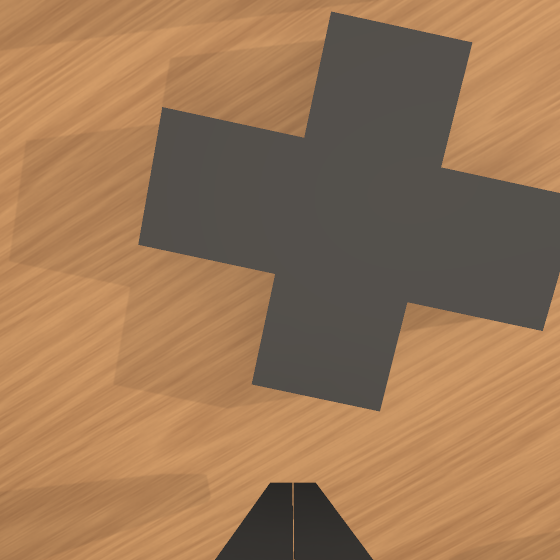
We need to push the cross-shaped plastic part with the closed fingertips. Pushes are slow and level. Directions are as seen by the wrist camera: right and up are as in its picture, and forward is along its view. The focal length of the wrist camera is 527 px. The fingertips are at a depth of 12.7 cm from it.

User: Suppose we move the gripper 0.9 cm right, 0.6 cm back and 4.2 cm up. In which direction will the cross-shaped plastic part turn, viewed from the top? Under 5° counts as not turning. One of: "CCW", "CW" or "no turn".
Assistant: no turn
